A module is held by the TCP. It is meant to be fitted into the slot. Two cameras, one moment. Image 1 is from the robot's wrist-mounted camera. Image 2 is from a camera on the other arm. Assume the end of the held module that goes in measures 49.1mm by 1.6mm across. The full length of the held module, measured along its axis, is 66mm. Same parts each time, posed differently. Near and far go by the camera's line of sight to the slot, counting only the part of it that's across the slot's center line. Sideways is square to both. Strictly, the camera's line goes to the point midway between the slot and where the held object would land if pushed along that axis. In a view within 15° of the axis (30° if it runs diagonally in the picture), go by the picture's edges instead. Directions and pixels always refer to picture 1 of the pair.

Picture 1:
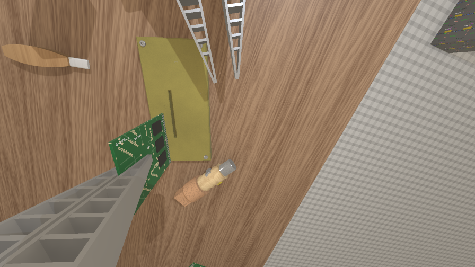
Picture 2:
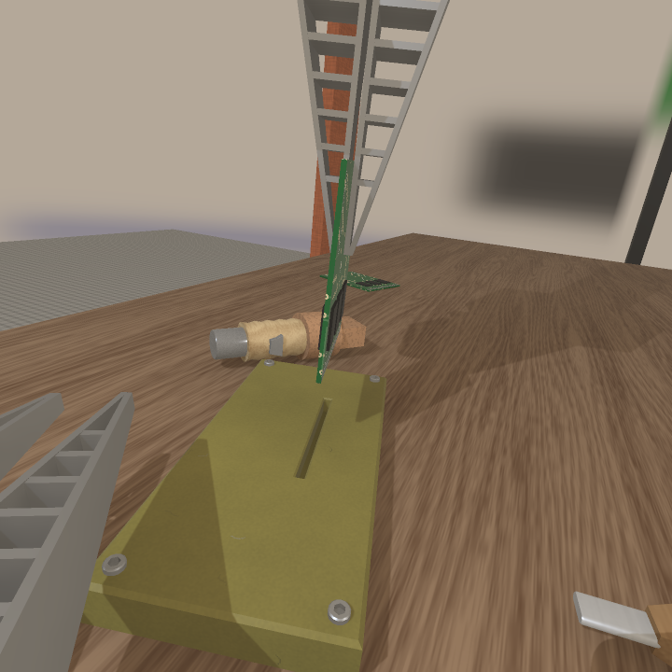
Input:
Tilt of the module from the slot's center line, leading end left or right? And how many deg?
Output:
1° right
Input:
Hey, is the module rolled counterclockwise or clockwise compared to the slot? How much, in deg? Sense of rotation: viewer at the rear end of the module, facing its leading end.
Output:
1° counterclockwise
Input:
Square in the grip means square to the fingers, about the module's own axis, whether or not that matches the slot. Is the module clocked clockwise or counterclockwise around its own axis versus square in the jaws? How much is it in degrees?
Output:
0°
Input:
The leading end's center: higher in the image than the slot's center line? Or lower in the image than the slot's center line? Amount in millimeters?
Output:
16.0 mm lower
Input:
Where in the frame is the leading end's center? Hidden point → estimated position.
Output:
[166, 138]
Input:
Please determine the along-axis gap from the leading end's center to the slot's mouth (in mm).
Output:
23.5

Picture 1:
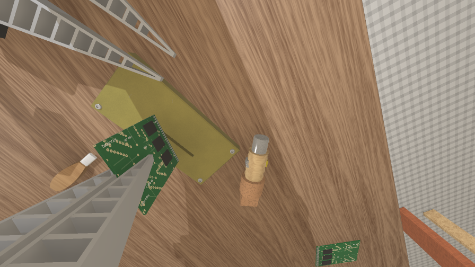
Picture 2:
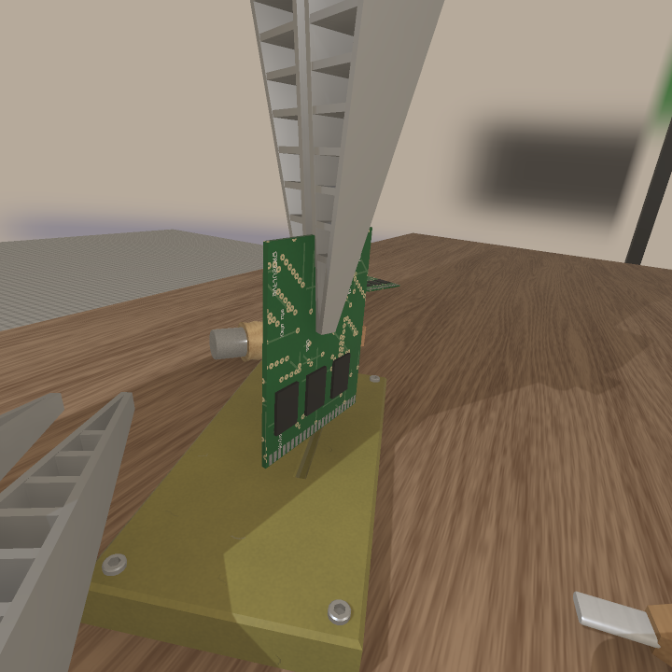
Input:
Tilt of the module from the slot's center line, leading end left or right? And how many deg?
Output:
2° right
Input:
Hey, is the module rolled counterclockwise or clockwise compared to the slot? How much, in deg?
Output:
26° clockwise
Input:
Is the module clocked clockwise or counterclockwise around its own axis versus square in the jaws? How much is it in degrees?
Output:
19° counterclockwise
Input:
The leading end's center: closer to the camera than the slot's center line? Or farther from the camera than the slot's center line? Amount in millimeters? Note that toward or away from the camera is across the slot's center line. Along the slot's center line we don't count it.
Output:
0.0 mm
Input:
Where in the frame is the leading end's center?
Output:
[166, 138]
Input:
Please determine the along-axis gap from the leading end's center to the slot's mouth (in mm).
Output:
3.4
